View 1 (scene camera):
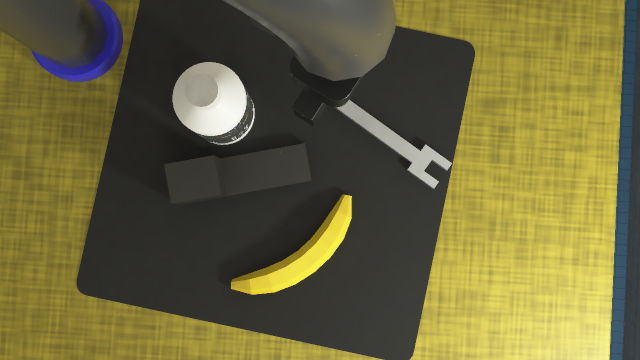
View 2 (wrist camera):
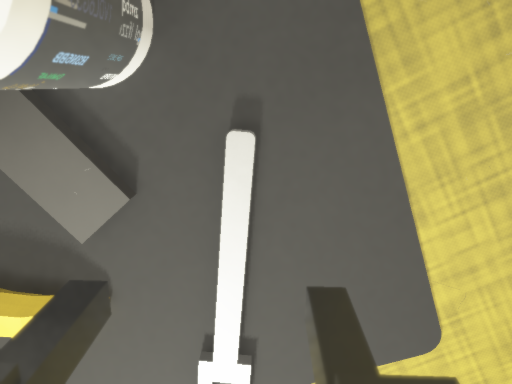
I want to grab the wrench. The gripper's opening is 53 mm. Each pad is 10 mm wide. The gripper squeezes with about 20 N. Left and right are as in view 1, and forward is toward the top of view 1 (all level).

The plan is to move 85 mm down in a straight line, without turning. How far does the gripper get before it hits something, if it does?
All the way
